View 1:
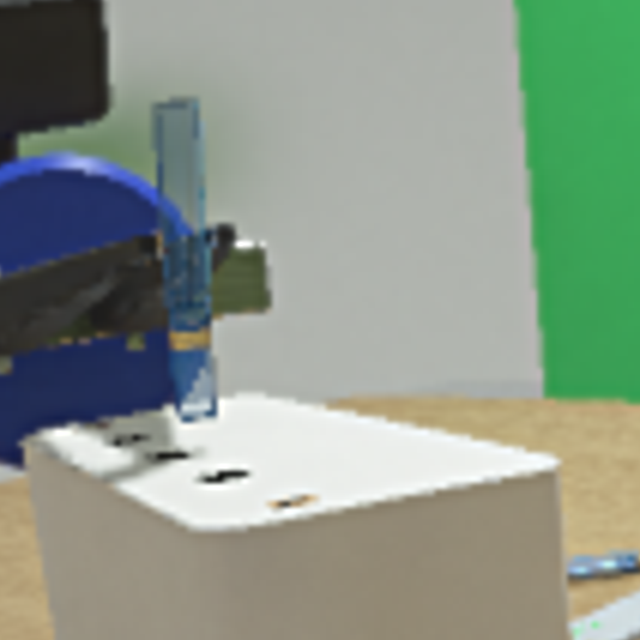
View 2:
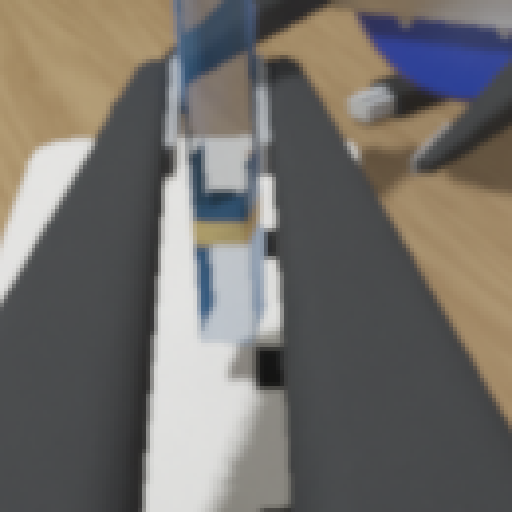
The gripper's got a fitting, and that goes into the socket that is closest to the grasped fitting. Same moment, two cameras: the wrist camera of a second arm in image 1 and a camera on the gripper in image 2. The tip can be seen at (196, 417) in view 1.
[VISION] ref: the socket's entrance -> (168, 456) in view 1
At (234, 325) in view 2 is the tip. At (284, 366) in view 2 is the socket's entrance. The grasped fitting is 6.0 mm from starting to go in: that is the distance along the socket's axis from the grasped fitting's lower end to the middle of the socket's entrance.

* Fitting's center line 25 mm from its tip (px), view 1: (186, 277)
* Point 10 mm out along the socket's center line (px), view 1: (161, 400)
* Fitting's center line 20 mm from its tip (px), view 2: (224, 172)
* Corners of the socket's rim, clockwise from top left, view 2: (252, 344), (312, 342), (317, 388), (254, 390)
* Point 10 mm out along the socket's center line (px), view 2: (283, 296)
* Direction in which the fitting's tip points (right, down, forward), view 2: [0.06, 0.98, 0.21]
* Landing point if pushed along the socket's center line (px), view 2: (235, 367)
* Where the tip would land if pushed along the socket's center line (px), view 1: (201, 450)
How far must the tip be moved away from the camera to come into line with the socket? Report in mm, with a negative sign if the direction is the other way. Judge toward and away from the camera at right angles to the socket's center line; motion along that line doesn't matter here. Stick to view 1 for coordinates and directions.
-1.5
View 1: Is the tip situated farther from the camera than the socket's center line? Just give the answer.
Yes
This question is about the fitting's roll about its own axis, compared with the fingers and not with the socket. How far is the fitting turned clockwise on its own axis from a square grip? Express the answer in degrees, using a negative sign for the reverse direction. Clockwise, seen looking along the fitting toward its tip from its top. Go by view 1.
11
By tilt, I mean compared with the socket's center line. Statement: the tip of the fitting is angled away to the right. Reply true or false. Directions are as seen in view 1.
false
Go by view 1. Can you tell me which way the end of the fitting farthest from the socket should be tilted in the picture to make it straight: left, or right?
Left
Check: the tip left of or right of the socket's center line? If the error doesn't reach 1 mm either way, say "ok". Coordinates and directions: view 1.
Right
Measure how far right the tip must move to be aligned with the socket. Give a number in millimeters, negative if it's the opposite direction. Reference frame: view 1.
-5.8
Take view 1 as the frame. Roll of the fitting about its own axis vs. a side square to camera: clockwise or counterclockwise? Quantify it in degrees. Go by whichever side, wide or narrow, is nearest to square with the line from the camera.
Unclear from this view: somewhere between 16° clockwise and 36° counterclockwise. A closer look or another angle would help.
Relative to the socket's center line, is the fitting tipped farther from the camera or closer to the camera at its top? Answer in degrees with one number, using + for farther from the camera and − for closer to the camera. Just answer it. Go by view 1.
-2
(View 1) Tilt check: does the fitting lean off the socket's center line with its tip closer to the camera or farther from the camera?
Farther
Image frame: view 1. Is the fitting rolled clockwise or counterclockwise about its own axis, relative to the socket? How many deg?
11° clockwise
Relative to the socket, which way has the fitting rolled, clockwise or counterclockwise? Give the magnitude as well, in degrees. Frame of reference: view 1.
11° clockwise
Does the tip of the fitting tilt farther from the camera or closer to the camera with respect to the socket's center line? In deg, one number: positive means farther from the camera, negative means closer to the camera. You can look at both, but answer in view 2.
-3
